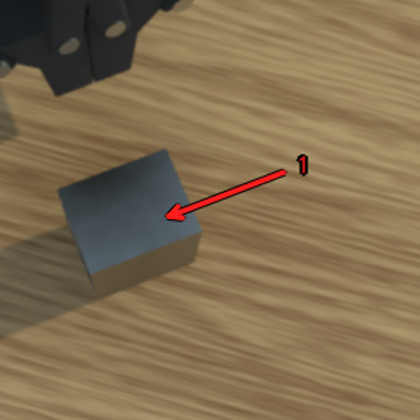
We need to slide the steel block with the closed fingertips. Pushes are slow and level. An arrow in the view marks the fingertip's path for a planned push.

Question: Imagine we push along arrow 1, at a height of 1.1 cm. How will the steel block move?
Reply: It slides along with almost no turn.
